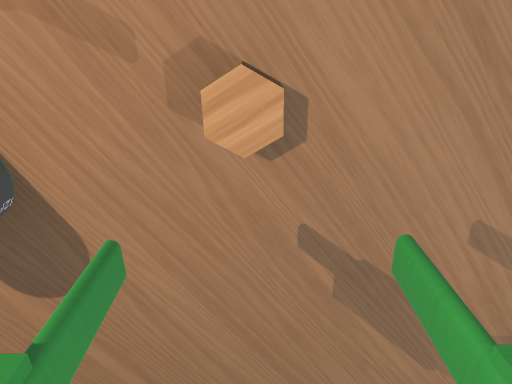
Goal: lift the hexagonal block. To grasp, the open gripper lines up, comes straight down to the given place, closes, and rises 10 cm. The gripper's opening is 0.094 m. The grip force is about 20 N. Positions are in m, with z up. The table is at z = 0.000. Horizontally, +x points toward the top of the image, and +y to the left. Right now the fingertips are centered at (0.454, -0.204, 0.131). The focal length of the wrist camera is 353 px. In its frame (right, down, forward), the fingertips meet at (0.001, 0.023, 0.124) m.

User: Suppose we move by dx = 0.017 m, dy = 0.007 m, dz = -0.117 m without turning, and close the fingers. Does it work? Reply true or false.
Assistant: true

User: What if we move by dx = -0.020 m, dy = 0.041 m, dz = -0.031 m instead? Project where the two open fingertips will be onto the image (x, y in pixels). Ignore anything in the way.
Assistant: (63, 257) and (270, 253)

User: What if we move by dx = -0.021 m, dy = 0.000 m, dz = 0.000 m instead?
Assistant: (133, 305) and (383, 301)

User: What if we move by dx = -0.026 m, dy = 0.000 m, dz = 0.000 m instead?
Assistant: (135, 315) and (381, 311)
